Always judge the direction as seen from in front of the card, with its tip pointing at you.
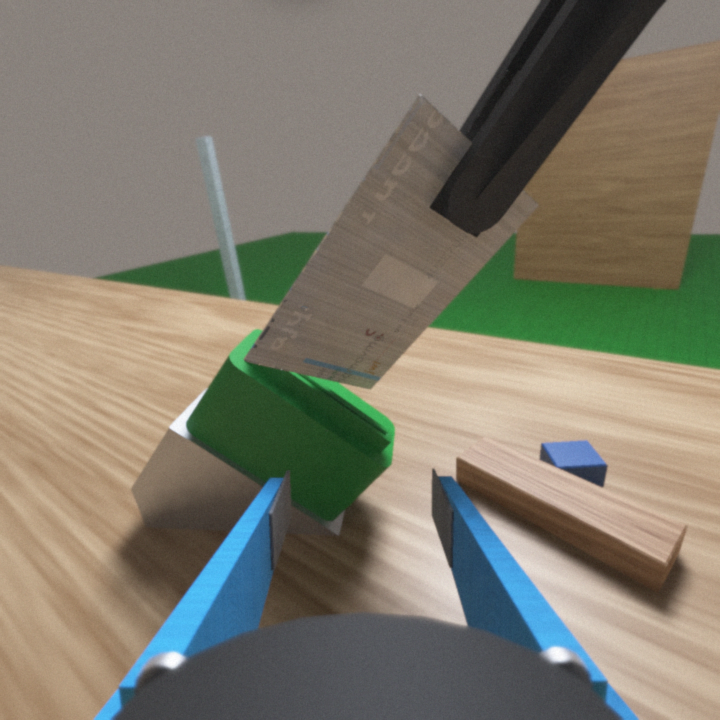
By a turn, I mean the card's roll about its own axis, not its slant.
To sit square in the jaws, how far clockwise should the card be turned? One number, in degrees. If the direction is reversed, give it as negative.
-12
